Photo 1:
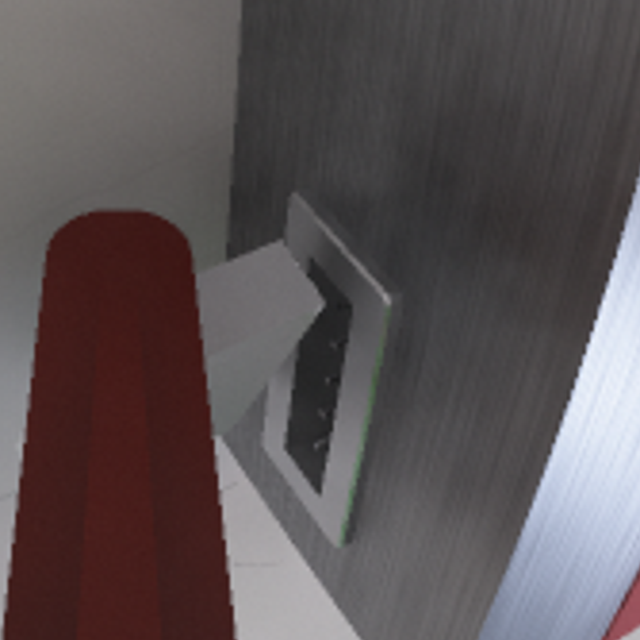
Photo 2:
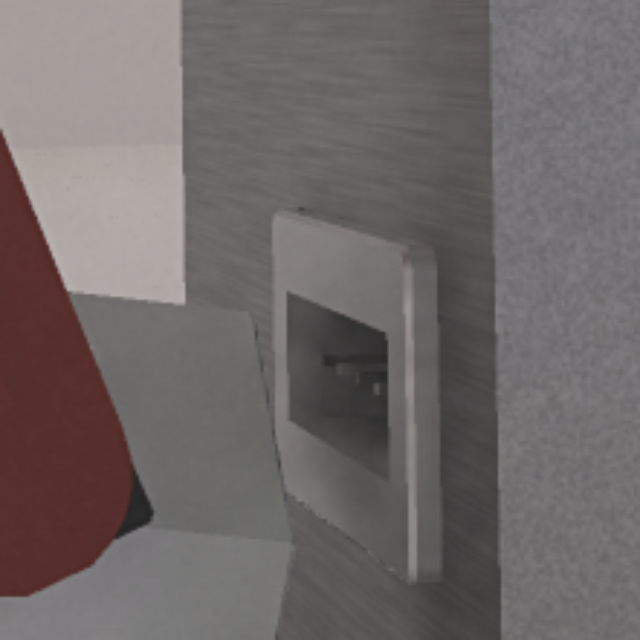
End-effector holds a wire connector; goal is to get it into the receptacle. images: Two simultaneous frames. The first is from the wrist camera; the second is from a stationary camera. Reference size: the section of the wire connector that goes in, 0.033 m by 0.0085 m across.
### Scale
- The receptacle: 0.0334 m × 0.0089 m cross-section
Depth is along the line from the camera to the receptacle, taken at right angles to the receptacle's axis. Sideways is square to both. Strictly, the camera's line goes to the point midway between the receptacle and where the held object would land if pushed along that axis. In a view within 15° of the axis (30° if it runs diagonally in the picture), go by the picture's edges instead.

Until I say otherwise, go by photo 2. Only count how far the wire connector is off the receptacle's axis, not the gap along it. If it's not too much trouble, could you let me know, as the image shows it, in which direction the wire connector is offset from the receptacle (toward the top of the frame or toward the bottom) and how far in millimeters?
Toward the bottom of the frame, 6 mm
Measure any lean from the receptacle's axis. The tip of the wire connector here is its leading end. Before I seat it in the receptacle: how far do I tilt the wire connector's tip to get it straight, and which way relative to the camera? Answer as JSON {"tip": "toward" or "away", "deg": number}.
{"tip": "away", "deg": 2}
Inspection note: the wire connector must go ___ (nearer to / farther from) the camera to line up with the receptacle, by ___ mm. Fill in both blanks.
Nearer to, 4 mm
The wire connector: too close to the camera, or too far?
Too far
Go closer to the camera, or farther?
Closer.
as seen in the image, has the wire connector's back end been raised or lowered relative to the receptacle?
it's been raised.
